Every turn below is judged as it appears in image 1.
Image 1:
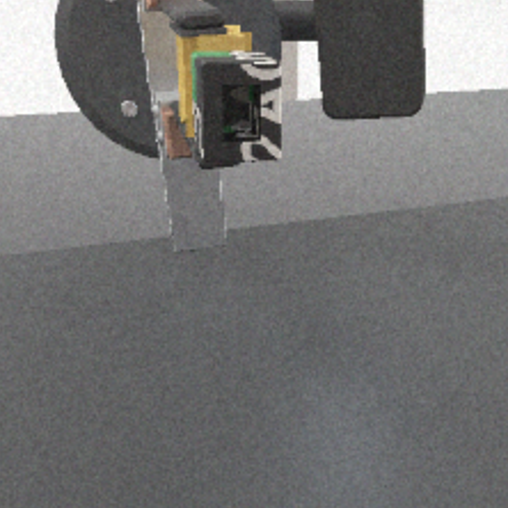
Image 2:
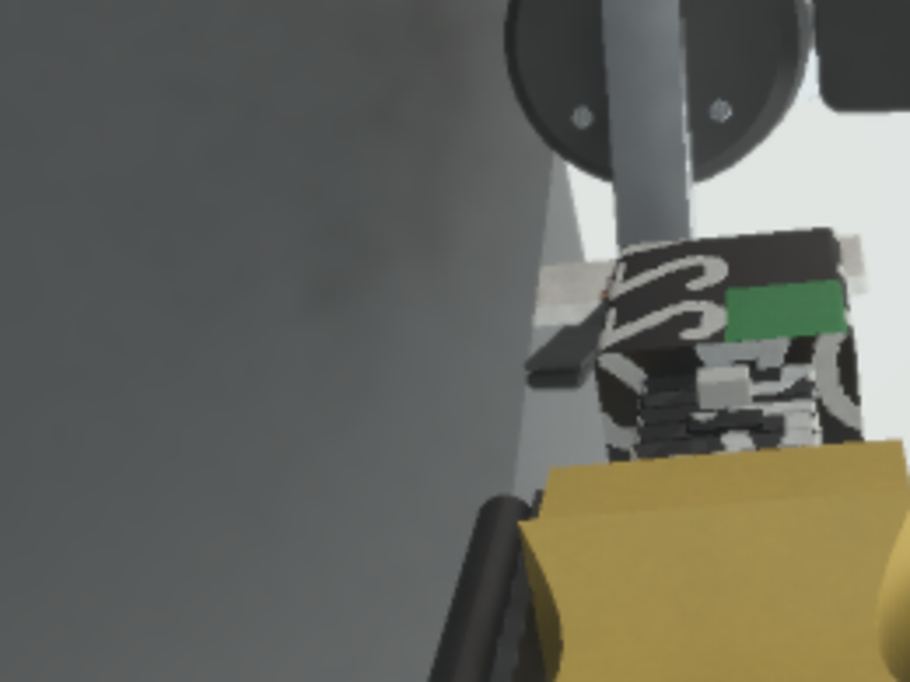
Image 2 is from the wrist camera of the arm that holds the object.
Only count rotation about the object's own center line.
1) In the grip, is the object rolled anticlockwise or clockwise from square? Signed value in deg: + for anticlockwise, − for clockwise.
-5
